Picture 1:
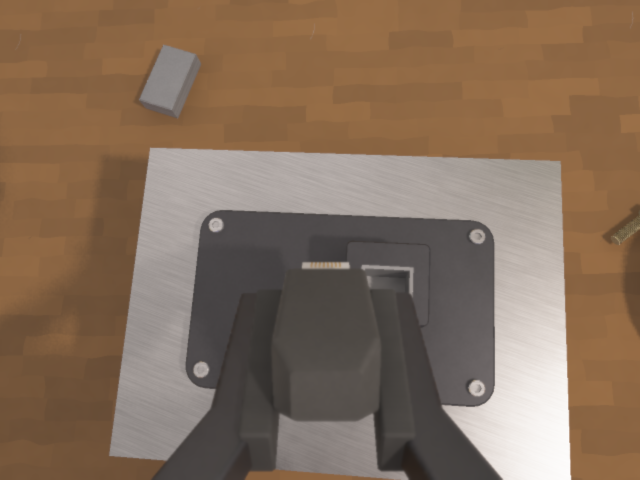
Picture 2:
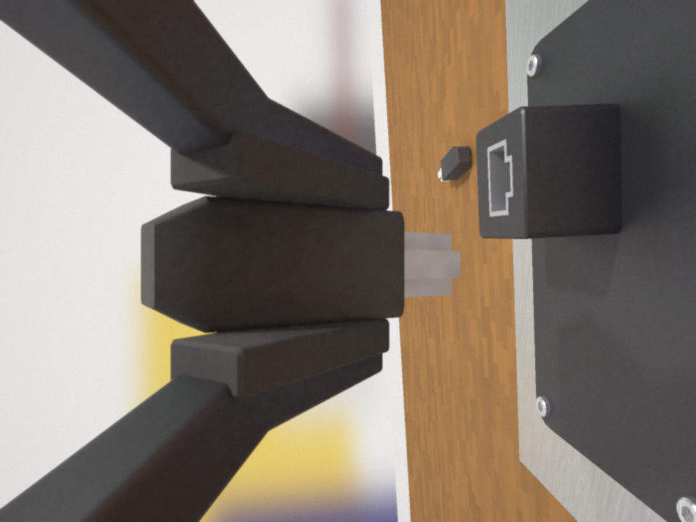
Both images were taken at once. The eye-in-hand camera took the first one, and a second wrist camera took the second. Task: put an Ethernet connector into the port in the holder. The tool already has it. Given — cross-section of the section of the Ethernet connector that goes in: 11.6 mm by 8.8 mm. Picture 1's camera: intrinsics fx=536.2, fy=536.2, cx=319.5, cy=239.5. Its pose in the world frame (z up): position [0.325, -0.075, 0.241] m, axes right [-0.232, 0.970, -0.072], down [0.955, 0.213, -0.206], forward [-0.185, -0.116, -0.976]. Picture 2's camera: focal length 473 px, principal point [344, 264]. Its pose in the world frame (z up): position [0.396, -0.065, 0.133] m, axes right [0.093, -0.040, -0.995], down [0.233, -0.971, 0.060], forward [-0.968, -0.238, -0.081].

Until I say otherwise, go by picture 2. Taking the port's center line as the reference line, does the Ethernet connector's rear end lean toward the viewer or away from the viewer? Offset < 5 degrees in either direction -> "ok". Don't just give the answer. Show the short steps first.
If it were straight, the Ethernet connector would be seen about 74° from end-on
It's seen about 45° from end-on
Its rear end leans 74 - 45 = 29° toward the viewer, so its tip points away from the viewer
Answer: toward
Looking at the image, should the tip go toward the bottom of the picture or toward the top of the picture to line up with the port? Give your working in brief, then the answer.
Tip at [440, 264], port at [497, 179]
Gap along the axis ≈ 12.4 mm
Pushed straight in, it lands at [501, 260]
Its miss has a component of 80.9 px toward the bottom of the picture
Scale that way ≈ 5.06 px/mm
Offset = 80.9 / 5.06 = 16.0 mm
Answer: up
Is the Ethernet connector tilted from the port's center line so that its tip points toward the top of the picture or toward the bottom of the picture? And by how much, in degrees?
down, 5 degrees
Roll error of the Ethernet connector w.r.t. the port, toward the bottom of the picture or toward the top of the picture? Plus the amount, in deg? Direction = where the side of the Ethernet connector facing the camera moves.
up, 3 degrees
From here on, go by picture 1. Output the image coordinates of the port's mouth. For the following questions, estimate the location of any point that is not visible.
[386, 282]
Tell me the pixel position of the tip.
[325, 274]
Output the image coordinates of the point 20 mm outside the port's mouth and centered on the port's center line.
[391, 271]
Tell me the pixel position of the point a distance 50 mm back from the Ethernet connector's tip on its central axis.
[326, 382]
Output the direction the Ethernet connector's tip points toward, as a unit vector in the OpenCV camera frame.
[0.01, -0.29, 0.96]
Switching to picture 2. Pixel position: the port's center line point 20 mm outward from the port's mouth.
[397, 184]
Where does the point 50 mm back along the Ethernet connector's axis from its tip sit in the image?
[179, 264]
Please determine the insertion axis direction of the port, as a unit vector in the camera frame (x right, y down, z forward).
[0.99, -0.06, 0.08]
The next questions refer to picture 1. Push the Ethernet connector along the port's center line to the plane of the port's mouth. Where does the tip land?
[328, 280]
